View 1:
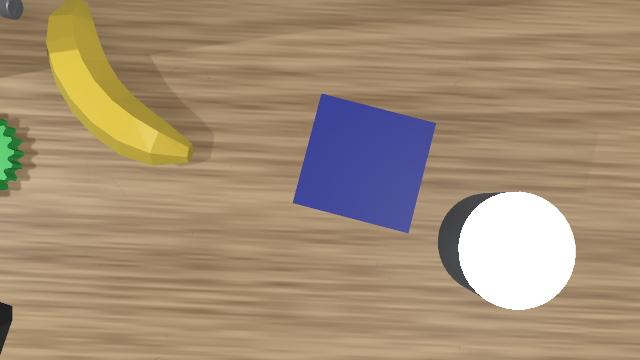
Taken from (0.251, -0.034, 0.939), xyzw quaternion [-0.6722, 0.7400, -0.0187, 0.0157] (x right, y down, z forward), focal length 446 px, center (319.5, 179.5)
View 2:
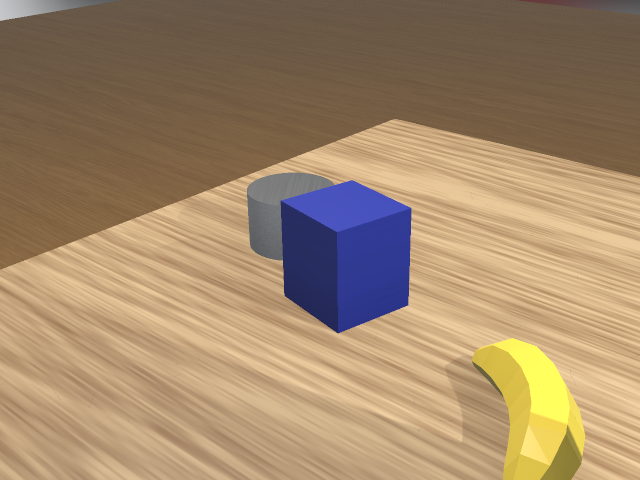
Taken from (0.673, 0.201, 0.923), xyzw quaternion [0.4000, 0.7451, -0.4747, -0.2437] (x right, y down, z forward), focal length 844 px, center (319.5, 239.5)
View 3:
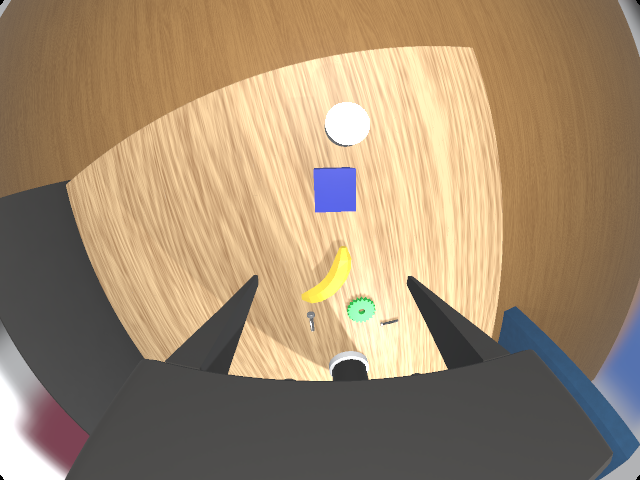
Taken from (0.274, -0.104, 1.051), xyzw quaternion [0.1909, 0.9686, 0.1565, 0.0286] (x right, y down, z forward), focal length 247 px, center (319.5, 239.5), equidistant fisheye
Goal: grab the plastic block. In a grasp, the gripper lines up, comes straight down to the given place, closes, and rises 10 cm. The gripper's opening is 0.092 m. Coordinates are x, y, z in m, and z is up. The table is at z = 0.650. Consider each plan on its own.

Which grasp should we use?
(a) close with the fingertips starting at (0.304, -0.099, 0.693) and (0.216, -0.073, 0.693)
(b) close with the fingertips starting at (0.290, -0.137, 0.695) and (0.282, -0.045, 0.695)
(a)

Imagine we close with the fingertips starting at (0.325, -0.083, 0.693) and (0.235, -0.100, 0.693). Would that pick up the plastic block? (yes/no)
no

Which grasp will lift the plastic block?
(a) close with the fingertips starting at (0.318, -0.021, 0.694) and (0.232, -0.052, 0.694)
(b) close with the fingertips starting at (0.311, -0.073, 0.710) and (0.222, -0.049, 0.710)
(b)

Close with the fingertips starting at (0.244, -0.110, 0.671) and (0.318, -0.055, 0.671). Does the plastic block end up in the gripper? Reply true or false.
false

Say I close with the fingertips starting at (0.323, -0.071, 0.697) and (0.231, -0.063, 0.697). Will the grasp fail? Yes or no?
No
